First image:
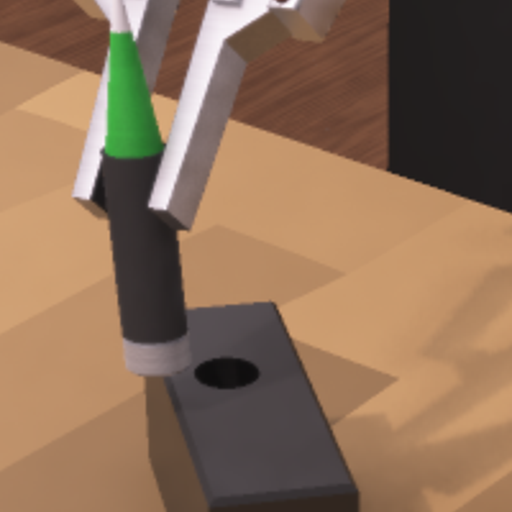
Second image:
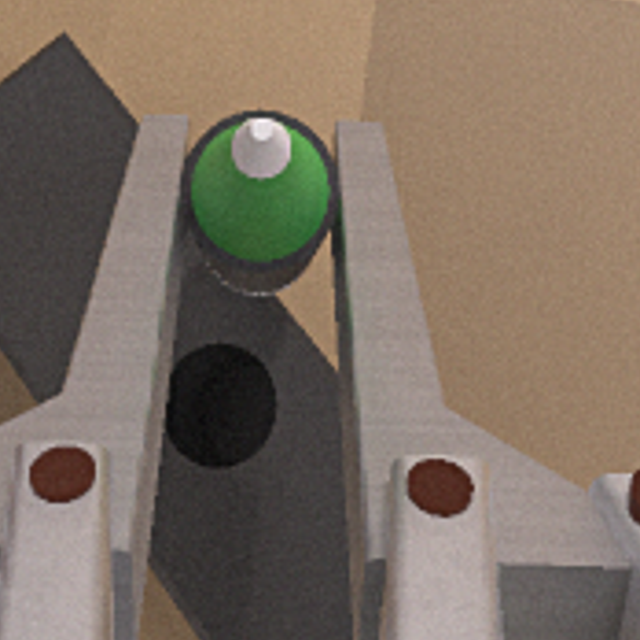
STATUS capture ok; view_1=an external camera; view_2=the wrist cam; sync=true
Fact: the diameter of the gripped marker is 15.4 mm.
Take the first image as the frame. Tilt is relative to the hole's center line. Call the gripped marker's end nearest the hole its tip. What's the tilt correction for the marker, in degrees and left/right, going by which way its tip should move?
3.1° left

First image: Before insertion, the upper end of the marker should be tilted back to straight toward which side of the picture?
Right

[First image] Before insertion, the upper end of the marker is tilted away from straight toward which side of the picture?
Left

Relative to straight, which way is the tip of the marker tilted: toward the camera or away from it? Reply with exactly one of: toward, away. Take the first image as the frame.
toward

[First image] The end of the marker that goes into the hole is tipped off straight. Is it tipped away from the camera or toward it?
toward

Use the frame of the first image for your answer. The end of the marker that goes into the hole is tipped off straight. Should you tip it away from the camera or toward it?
away

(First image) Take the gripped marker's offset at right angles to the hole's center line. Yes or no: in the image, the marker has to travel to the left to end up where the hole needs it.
No

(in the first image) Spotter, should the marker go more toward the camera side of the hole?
No

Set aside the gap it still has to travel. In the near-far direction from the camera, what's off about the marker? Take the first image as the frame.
It's too near the camera.

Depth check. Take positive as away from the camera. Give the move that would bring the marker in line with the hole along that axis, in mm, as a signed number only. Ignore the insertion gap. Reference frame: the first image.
+14.5
